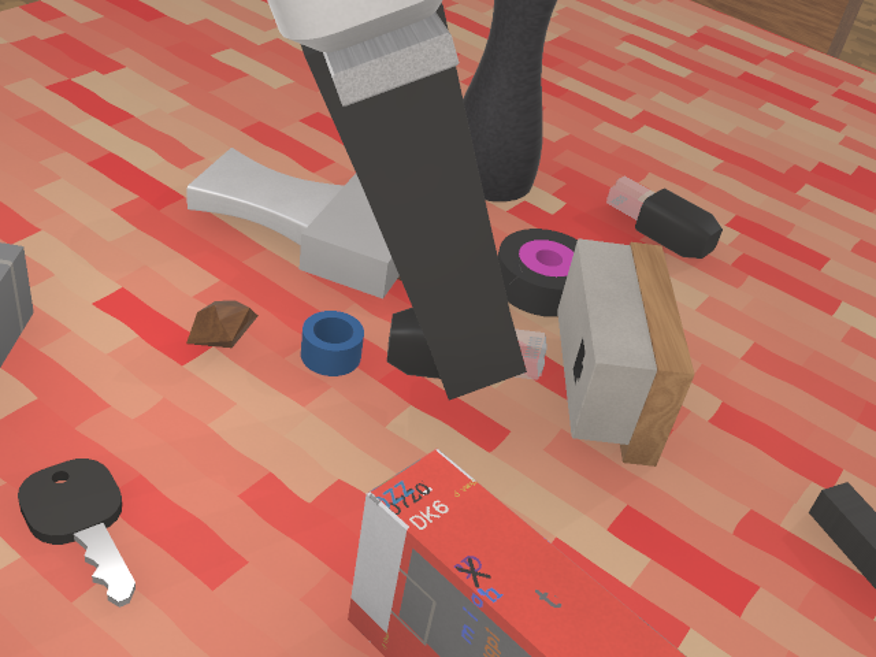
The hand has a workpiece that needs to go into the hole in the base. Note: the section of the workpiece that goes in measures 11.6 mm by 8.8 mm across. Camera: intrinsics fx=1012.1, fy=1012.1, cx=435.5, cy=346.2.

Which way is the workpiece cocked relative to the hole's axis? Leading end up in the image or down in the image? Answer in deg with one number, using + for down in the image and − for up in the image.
0

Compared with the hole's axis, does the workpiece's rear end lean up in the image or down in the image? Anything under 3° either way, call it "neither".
neither
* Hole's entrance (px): (578, 361)
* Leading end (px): (541, 356)
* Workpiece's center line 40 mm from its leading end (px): (396, 338)
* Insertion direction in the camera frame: [0.99, 0.12, 0.08]
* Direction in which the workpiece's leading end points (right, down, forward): [0.99, 0.12, 0.08]
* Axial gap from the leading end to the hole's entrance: 0.011 m
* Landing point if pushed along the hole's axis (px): (580, 361)
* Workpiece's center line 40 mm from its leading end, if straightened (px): (396, 339)
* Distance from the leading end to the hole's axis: 0.002 m
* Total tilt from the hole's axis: 0°
